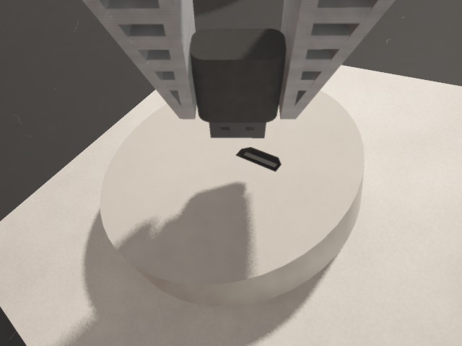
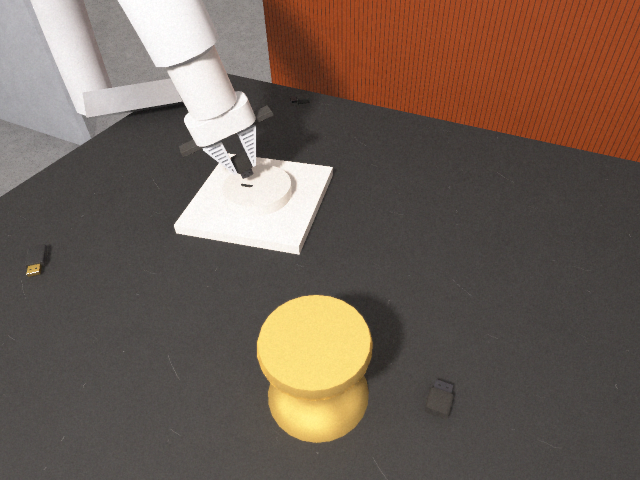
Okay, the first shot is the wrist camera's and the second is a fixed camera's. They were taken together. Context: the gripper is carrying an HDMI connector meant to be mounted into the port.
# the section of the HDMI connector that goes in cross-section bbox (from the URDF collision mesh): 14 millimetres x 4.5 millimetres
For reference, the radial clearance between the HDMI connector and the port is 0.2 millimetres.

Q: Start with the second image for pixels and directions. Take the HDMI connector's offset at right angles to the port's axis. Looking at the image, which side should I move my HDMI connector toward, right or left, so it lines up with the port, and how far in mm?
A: Left, 3.6 mm

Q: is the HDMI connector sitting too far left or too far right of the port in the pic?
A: too far right

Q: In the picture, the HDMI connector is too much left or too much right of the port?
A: Too much right

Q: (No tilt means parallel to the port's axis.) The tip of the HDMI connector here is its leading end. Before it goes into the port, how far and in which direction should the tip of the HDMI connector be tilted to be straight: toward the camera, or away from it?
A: 8.2° away from the camera

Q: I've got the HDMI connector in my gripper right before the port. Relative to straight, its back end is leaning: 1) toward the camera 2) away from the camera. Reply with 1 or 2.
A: 2

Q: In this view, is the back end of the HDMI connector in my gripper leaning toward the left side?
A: Yes

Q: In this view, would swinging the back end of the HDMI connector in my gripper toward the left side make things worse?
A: Yes

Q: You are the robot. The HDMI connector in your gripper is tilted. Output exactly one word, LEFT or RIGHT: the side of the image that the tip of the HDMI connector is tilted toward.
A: RIGHT

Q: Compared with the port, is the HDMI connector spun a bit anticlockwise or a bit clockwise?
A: anticlockwise

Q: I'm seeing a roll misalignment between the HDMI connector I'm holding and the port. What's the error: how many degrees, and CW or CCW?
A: 36.2° CCW

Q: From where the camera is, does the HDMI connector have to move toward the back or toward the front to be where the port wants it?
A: front

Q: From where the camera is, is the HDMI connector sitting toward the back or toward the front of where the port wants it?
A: back
